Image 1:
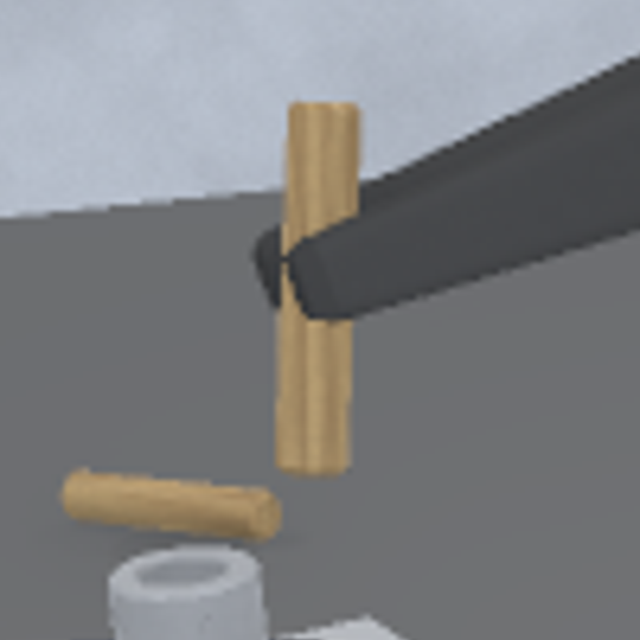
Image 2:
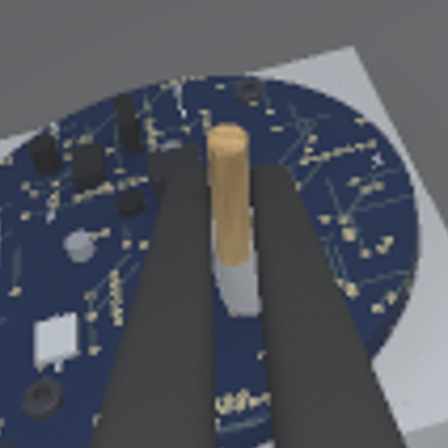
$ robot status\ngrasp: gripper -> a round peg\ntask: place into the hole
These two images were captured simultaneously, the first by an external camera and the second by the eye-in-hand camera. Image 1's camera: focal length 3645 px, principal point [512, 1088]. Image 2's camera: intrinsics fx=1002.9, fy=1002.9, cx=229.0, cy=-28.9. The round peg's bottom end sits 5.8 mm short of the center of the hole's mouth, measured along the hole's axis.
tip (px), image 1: [310, 474]
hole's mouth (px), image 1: [182, 569]
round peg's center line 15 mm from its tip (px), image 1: [318, 277]
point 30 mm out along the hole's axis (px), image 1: [131, 184]
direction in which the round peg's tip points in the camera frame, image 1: [-0.05, 0.97, 0.25]
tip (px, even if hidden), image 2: [233, 252]
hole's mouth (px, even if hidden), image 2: [238, 229]
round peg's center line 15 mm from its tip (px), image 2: [230, 193]
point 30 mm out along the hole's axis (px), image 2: [200, 88]
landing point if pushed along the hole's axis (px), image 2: [240, 278]
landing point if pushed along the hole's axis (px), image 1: [318, 544]

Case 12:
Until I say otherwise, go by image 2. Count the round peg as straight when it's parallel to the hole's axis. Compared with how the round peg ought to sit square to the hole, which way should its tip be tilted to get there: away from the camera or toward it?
Toward it

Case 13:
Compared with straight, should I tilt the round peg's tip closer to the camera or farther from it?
Closer to the camera.

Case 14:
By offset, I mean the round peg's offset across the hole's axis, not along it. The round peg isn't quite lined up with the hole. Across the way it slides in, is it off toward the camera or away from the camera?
toward

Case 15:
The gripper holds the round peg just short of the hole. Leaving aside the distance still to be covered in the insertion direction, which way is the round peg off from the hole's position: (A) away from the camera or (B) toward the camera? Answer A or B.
B

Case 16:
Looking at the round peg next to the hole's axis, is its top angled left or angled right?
right

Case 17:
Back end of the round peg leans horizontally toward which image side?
Right
